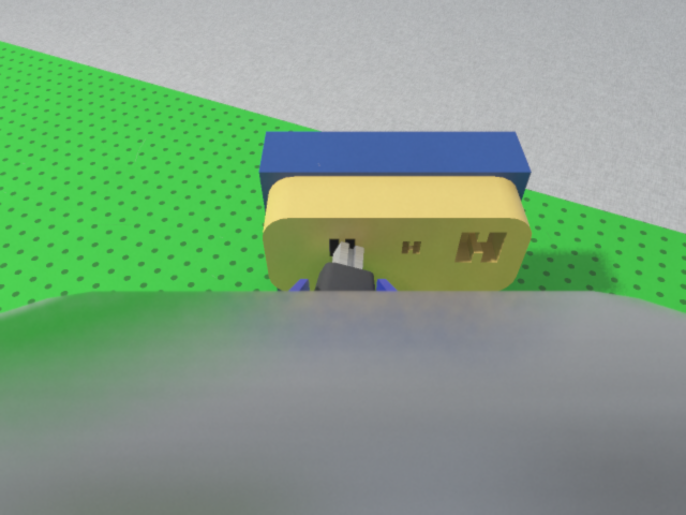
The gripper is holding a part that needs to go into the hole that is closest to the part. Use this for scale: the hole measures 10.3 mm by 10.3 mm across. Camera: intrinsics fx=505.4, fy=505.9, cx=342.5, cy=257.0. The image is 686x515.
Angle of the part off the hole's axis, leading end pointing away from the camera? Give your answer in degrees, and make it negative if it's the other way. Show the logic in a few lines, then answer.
Leading end at x=348, y=250
10 mm back along its center line: x=346, y=271
If it were straight, that would be at x=348, y=269
The difference has a component of 2.8 px away from the camera
At about 1.7 px/mm, that's 2.8 / 1.7 = 1.6 mm
Its back end leans asin(1.6 / 10) = 9° that way, so its leading end points towards the camera
Final answer: -9
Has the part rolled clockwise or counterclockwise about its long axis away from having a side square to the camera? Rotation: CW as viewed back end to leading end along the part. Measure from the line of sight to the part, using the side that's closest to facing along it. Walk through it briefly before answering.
Across its leading end, its midline runs from x=337, y=247 to x=359, y=253
Square to the camera, that would run from x=337, y=249 to x=359, y=251
So it's rolled about 17° clockwise
Final answer: clockwise
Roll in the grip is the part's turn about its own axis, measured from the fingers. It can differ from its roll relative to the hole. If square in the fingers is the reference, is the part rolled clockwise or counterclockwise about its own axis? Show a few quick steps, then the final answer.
Across its leading end, its midline runs from x=337, y=247 to x=359, y=253
Square in the fingers, that would run from x=337, y=249 to x=359, y=251
So it's rolled about 19° clockwise
Final answer: clockwise
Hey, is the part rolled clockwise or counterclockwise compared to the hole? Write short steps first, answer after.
Across its leading end, its midline runs from x=337, y=247 to x=359, y=253
Matched to the hole, that would run from x=337, y=249 to x=359, y=251
So it's rolled about 20° clockwise
Final answer: clockwise
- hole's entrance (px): x=342, y=247
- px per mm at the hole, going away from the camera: 1.7
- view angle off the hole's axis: 47 degrees
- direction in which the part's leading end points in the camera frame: [0.08, -0.84, 0.54]
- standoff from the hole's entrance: 1.1 mm
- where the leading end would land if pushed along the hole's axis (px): x=348, y=248
